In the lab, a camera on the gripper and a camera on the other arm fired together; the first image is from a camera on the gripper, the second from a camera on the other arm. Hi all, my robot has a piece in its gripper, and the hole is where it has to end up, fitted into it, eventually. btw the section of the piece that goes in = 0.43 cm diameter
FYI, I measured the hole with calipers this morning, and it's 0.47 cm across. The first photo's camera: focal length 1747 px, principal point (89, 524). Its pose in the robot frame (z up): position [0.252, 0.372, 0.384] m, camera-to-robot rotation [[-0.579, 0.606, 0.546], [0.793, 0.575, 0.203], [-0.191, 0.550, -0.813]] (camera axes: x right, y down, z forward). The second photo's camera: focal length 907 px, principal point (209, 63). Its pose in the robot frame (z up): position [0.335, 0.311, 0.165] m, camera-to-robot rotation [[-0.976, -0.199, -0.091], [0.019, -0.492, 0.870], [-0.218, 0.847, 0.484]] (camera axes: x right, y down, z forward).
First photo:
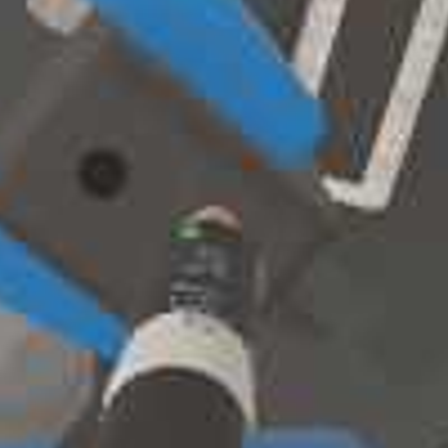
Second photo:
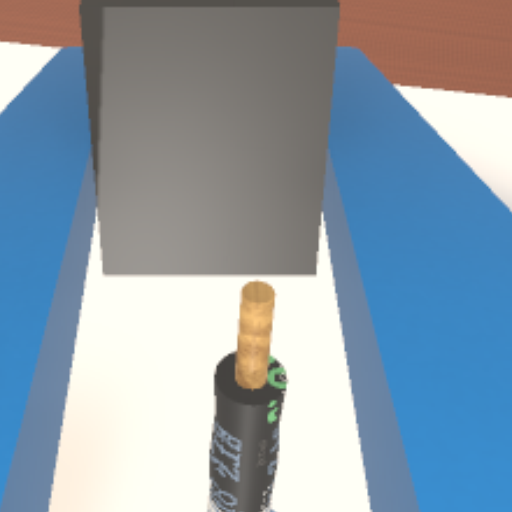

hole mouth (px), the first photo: (103, 174)
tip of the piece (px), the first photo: (213, 229)
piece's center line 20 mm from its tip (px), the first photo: (200, 297)
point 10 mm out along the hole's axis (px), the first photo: (102, 203)
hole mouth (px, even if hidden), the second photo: (214, 240)
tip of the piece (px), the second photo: (258, 291)
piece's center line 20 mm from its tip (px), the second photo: (248, 404)
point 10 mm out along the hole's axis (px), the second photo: (213, 304)
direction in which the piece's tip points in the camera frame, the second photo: [0.04, -0.89, -0.46]
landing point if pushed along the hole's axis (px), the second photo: (262, 192)
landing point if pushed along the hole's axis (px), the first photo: (204, 180)
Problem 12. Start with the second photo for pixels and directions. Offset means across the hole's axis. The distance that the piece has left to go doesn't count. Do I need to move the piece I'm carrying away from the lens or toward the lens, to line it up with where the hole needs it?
I need to move it toward the lens.
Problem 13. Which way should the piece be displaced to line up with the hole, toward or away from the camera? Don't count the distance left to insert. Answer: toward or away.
toward
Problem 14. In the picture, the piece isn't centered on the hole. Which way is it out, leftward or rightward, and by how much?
Rightward, 5.3 mm
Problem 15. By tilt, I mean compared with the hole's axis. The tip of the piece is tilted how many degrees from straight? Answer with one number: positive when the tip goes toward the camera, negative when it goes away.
-6°
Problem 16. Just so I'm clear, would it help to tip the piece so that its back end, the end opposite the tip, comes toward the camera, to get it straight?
No
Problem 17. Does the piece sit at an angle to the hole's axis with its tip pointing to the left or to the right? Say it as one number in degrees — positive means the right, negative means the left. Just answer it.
+2
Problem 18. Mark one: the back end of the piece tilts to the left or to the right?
left
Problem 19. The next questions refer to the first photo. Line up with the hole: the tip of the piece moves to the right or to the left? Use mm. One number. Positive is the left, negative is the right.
+9.7
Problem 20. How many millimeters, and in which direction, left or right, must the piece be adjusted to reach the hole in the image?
9.7 mm, left
